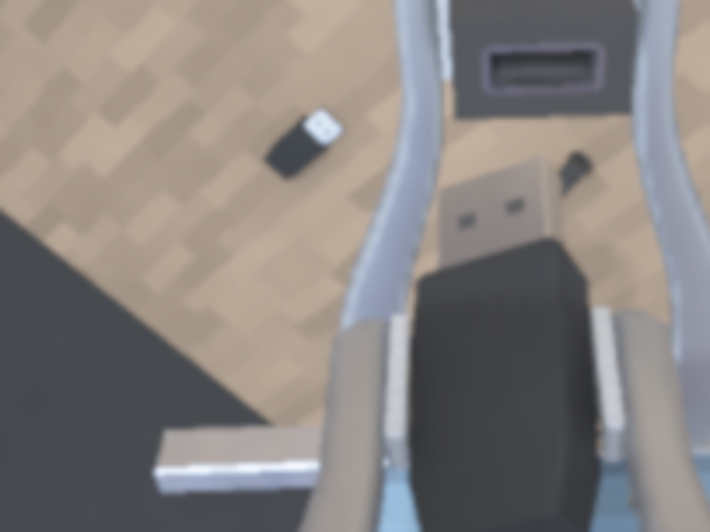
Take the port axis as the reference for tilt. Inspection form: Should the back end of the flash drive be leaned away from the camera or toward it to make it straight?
The back end should be leaned 12° toward the camera.
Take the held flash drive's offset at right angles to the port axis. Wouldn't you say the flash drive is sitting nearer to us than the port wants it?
No
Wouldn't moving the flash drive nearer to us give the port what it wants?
Yes
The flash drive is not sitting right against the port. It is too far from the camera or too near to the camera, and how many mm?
Too far from the camera, by 2 mm.
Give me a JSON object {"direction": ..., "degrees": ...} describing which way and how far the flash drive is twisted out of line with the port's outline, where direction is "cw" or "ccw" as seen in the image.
{"direction": "ccw", "degrees": 24}
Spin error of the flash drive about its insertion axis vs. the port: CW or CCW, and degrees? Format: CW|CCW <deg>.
CCW 24
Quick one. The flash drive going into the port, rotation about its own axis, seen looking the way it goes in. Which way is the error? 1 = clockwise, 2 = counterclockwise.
2
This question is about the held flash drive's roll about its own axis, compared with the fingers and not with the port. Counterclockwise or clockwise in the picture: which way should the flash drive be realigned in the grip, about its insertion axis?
clockwise
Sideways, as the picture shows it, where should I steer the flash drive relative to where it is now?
Further right
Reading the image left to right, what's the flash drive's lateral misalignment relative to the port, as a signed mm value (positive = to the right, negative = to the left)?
-5 mm
